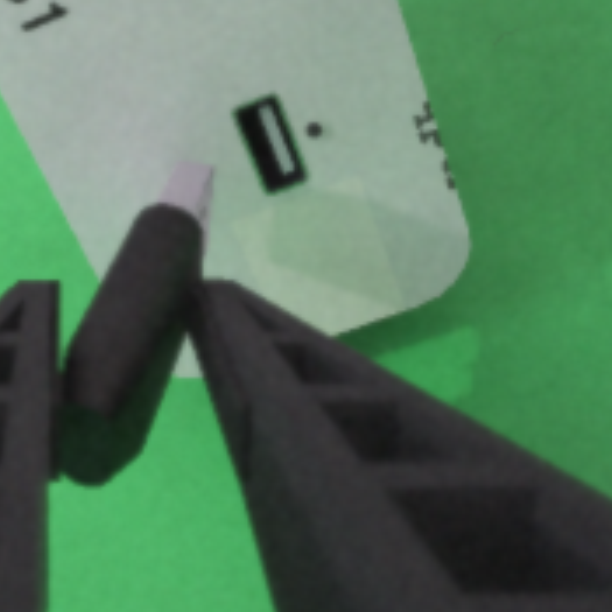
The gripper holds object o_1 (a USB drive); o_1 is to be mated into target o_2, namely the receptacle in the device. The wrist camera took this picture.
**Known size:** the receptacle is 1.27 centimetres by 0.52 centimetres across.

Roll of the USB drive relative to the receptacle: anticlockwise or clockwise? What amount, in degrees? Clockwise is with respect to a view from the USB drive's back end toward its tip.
clockwise, 24 deg

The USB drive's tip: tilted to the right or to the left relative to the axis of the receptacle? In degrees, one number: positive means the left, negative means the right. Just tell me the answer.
-19

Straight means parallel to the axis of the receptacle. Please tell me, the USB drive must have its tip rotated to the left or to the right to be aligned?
To the left.

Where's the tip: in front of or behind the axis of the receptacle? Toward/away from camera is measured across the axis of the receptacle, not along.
behind

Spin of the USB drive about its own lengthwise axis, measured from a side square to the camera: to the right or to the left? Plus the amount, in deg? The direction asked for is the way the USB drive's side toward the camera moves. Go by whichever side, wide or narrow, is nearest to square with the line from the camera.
left, 17 deg

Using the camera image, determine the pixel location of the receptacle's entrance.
x=271, y=145

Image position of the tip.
x=193, y=204

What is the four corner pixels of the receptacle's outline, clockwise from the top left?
x=233, y=110, x=274, y=94, x=307, y=179, x=267, y=194

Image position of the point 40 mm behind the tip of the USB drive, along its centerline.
x=87, y=438

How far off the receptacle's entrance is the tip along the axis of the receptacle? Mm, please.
4.0 mm

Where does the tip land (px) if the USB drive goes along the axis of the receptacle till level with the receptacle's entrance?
x=189, y=187

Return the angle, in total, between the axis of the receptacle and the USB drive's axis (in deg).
20 deg
